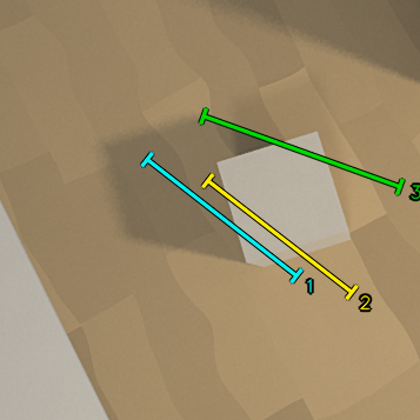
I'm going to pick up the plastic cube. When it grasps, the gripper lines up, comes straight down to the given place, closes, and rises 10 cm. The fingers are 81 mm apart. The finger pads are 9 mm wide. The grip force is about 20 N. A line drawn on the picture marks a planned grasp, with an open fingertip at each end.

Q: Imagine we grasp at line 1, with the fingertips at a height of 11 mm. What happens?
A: It slips out as the fingers close.
